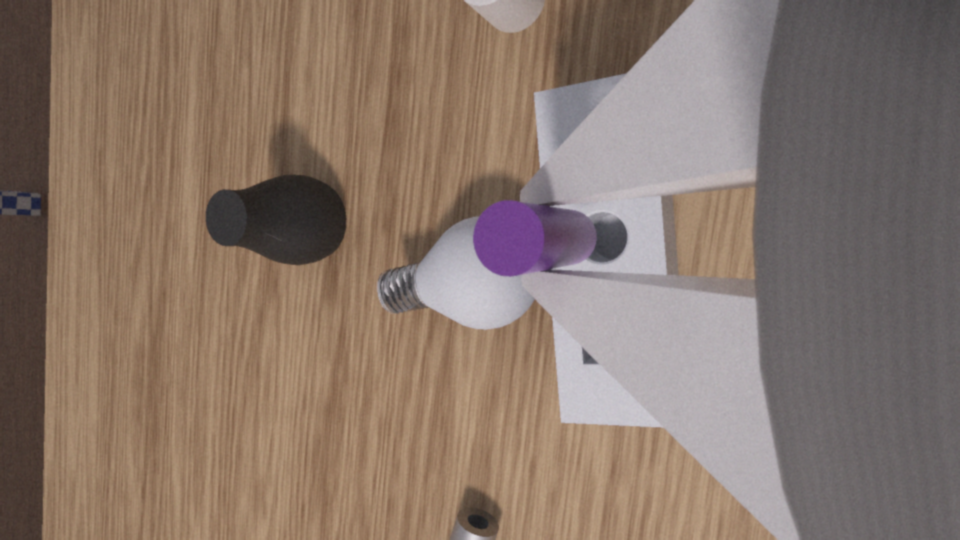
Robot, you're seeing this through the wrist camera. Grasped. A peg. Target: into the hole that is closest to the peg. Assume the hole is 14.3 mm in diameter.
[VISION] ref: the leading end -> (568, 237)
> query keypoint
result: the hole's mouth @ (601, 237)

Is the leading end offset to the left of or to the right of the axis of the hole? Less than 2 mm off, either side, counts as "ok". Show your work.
Leading end at (568, 237), hole at (601, 237)
Gap along the axis ≈ 24.2 mm
Pushed straight in, it lands at (591, 236)
Its miss has a component of 10.2 px left
Scale that way ≈ 3.51 px/mm
Offset = 10.2 / 3.51 = 2.9 mm
So: Left
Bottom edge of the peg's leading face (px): (568, 265)
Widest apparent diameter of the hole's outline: 51 px
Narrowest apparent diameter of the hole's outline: 50 px
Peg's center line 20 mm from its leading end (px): (543, 237)
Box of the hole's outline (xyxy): [576, 212, 627, 262]
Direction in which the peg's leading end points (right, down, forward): [0.41, -0.06, 0.91]
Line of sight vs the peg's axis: 15 degrees
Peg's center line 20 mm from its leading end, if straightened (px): (543, 237)
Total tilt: 0 degrees
